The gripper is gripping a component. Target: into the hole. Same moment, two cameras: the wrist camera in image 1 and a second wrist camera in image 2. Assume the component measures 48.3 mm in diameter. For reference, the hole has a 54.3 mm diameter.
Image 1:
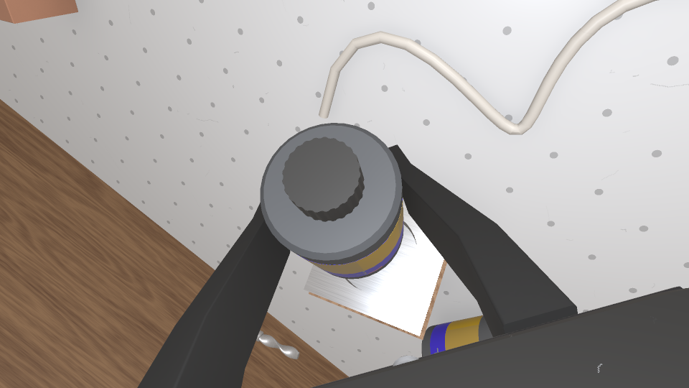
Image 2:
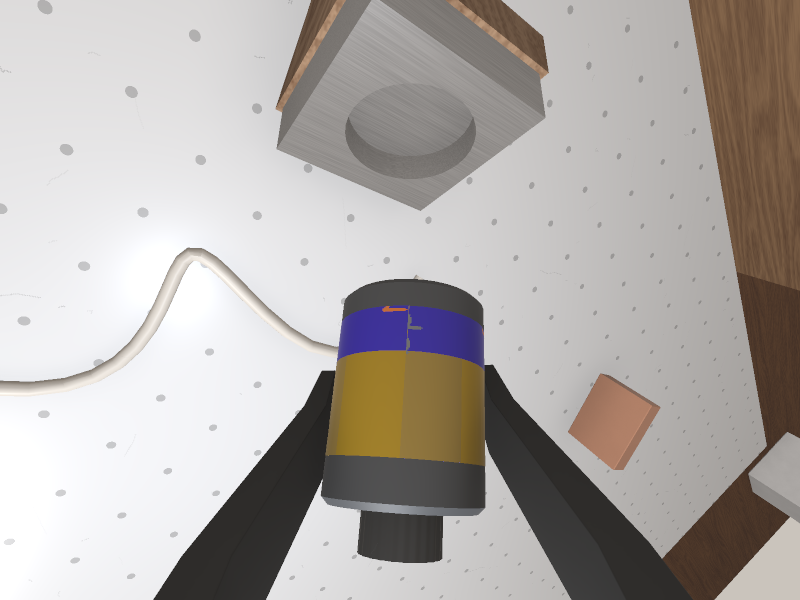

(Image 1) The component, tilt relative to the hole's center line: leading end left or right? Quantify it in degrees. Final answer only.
left, 3°

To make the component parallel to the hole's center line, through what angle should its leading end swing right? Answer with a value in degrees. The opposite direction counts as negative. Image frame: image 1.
3

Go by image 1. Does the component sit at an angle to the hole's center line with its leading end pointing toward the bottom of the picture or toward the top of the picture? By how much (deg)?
0°

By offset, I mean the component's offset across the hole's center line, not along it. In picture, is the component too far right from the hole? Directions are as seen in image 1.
No

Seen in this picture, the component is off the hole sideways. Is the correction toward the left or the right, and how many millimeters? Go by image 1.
Toward the right, 1.5 mm

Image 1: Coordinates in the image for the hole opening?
[375, 250]

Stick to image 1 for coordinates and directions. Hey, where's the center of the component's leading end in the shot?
[353, 228]

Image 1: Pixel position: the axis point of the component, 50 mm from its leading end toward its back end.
[335, 198]

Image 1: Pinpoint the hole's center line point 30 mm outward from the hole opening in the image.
[369, 242]

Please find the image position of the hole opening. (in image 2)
[410, 137]

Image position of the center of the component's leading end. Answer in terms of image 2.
[413, 305]

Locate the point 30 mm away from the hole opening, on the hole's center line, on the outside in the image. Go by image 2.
[409, 197]

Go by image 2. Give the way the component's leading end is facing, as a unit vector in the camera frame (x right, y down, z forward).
[0.06, -0.92, 0.38]

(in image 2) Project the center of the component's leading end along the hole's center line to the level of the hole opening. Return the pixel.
[414, 136]

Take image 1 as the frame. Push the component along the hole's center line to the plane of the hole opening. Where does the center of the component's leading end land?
[373, 252]

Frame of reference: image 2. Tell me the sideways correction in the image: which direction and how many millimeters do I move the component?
Left, 1.8 mm

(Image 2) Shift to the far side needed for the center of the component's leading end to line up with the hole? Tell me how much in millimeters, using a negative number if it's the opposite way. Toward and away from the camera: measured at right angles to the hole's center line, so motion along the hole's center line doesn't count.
0.7
